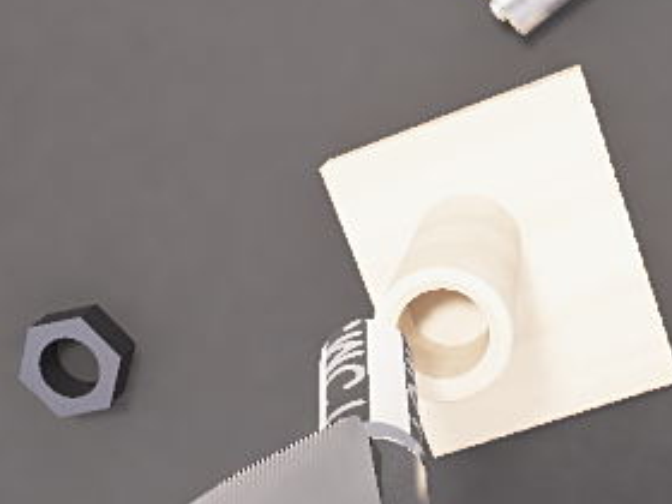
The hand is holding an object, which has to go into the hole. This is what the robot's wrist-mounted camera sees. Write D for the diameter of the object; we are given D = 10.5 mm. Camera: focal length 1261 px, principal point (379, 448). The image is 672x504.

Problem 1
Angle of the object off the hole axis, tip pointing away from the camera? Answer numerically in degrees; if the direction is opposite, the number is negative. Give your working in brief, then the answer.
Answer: If it were straight, the object would be seen about 20° from end-on
It's seen about 29° from end-on
Its tail end leans 29 - 20 = 9° away from the camera, so its tip points towards the camera
Answer: -9
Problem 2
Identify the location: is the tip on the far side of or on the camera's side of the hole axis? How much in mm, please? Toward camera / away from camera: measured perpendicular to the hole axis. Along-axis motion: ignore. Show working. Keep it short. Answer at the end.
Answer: Tip at (367, 359), hole at (441, 337)
Gap along the axis ≈ 8.1 mm
Pushed straight in, it lands at (376, 338)
Its miss has a component of 24.0 px away from the camera
Scale that way ≈ 8.02 px/mm
Offset = 24.0 / 8.02 = 3.0 mm
Answer: 3.0 mm to the far side
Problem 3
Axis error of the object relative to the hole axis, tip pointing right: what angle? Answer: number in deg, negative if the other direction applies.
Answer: -12
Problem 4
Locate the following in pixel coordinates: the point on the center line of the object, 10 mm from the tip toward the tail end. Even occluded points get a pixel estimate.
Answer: (369, 405)
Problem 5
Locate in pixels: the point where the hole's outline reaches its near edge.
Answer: (458, 294)
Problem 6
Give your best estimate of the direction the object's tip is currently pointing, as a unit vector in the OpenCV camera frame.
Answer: [-0.03, -0.55, 0.83]
